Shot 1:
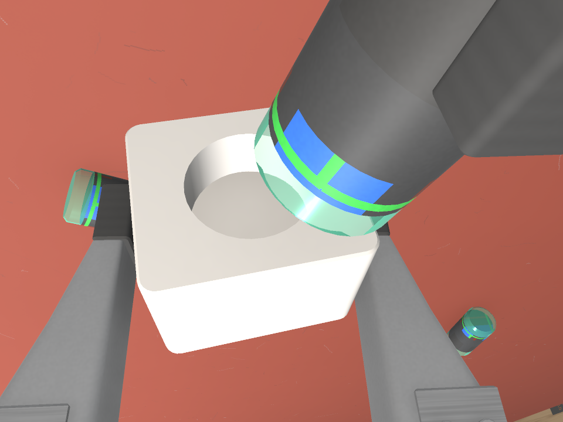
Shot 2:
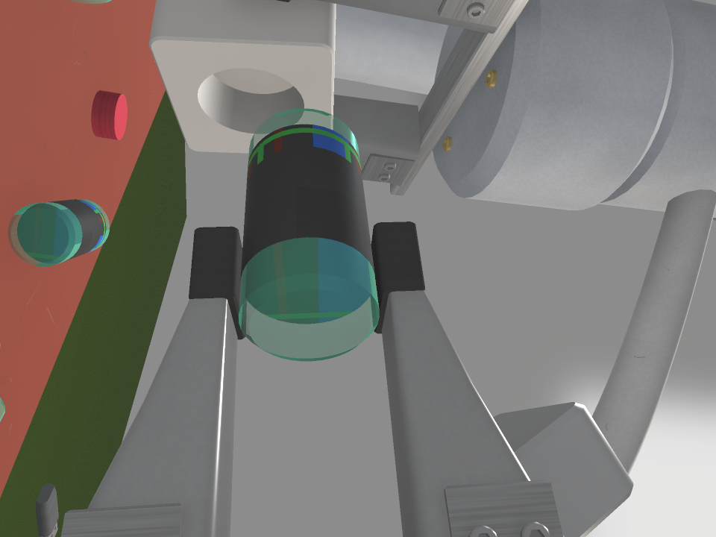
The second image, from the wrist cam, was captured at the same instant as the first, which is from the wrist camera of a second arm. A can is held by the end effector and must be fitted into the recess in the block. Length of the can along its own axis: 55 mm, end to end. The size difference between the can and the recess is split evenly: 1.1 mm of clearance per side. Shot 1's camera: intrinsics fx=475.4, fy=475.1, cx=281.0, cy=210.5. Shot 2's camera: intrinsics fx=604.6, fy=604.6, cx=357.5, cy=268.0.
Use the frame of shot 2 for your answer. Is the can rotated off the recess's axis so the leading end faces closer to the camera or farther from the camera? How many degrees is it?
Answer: 20 degrees farther
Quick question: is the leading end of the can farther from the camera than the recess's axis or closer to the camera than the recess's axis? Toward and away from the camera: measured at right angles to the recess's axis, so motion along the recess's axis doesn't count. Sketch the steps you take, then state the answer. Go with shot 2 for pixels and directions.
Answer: Shot 2: leading end at (304, 150), recess at (251, 103)
Shot 1: leading end at (322, 173), recess at (249, 182)
Let g be the gap along the axis, d the offset away from shot 2's camera, and s the offset to the right in shot 2
s ≈ 14.6 mm
In shot 2 it looks 9.6 mm out along the axis: 0.81 g + 0.59 d - 0.03 s = 9.6
In shot 1 it looks 12.8 mm across the axis (right is positive): -1.0 d + 0.09 s = 12.8
Solving: g = 20.8 mm, d = -11.5 mm
Answer: Closer
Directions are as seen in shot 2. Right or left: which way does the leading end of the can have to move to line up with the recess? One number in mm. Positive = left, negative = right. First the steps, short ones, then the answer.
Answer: Leading end at (304, 150), recess at (251, 103)
Gap along the axis ≈ 20.8 mm
Pushed straight in, it lands at (307, 83)
Its miss has a component of 54.1 px right
Scale that way ≈ 3.71 px/mm
Offset = 54.1 / 3.71 = 14.6 mm
Answer: 14.6
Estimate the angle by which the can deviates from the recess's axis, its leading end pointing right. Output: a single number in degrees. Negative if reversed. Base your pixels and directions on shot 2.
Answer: -2
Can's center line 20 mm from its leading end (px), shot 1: (388, 92)
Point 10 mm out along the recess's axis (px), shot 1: (249, 153)
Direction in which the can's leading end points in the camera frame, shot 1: [-0.40, 0.52, 0.76]
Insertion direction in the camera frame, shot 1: [-0.06, 0.55, 0.83]
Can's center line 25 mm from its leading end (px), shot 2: (306, 218)
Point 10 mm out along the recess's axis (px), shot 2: (249, 133)
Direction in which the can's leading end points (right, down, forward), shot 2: [-0.08, -0.75, 0.66]
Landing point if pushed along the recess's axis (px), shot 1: (310, 233)
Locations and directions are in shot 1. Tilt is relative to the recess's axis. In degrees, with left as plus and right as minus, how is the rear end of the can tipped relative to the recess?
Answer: -20°
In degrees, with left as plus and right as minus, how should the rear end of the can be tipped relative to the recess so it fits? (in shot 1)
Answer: +20°
